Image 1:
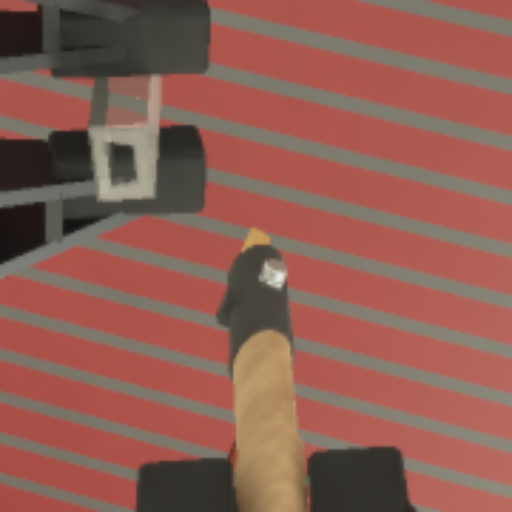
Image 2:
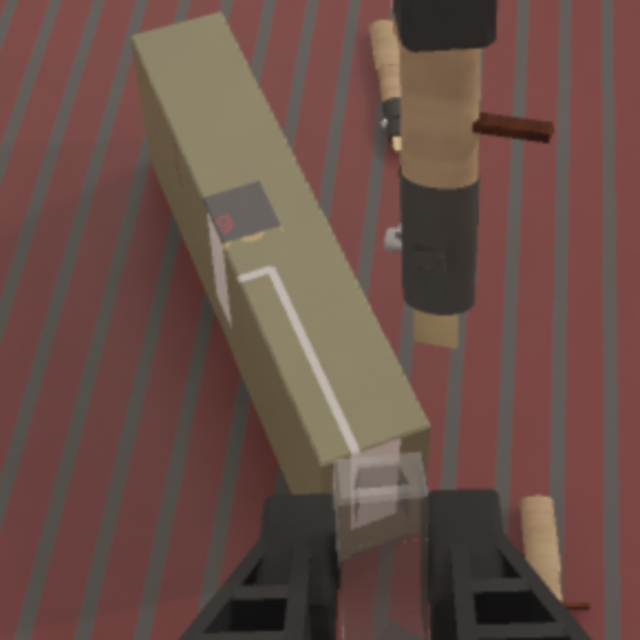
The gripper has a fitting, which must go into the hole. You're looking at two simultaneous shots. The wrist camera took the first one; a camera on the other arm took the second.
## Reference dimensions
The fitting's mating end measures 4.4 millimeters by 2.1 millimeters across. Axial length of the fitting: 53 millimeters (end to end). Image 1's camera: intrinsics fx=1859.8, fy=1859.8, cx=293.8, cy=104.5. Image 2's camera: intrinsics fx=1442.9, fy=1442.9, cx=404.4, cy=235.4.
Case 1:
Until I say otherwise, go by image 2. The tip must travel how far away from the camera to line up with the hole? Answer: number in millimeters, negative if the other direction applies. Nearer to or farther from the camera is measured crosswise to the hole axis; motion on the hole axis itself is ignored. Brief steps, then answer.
Image 2: tip at (438, 338), hole at (379, 475)
Image 1: tip at (254, 246), hole at (121, 164)
Let g be the gap along the axis, d the offset away from image 2's camera, and s the offset to the right in image 2
s ≈ 5.7 mm
In image 2 it looks 13.0 mm out along the axis: 0.69 g + 0.72 d - 0.02 s = 13.0
In image 1 it looks 13.6 mm across the axis (right is positive): 1.0 d + 0.06 s = 13.6
Solving: g = 5.2 mm, d = 13.3 mm
Answer: -13.3
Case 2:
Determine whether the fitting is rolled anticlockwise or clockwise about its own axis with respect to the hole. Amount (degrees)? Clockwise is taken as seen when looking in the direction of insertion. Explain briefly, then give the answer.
Across its tip, its midline runs from (417, 335) to (459, 342)
Matched to the hole, that would run from (417, 340) to (460, 336)
So it's rolled about 23° clockwise
Answer: 23 deg clockwise
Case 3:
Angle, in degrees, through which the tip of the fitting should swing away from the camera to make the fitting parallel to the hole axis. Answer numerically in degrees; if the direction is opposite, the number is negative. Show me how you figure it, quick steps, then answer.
If it were straight, the fitting would be seen about 49° from end-on
It's seen about 50° from end-on
Its tail end leans 50 - 49 = 1° further from the camera, so its tip points nearer to the camera
Answer: +1
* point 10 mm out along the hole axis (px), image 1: (116, 217)
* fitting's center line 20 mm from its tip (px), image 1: (262, 367)
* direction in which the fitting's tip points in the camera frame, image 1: [-0.06, -0.46, 0.89]
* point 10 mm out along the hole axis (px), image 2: (377, 395)
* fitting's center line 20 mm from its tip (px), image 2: (439, 166)
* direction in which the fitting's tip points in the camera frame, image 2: [0.01, 0.81, 0.58]
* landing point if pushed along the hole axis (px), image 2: (438, 377)
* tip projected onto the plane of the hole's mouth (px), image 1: (253, 219)
